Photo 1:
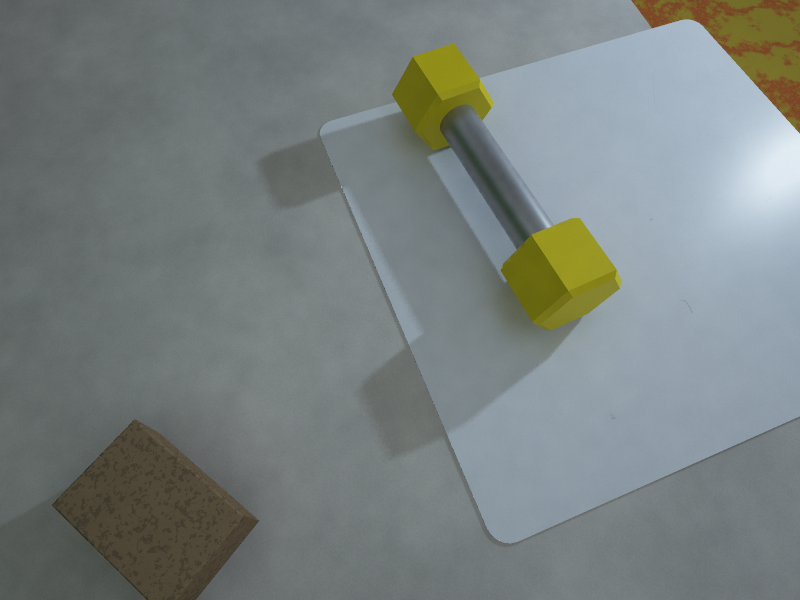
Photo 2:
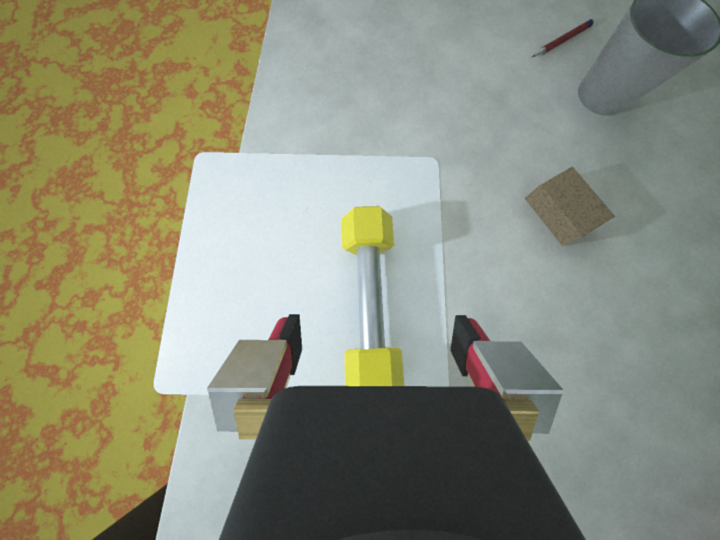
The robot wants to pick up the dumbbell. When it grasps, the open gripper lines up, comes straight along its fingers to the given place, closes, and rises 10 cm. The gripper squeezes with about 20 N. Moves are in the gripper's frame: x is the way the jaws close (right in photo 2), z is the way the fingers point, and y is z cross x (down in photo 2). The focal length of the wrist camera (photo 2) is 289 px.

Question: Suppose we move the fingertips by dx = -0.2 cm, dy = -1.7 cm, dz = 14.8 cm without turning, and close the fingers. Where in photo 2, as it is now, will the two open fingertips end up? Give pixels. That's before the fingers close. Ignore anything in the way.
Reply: (325, 237) and (410, 237)

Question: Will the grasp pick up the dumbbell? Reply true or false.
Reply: false

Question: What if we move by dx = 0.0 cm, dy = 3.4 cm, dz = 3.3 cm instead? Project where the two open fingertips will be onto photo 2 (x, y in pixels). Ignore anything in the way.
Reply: (313, 346) and (433, 347)

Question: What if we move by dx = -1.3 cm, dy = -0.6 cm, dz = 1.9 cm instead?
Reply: (286, 307) and (424, 308)
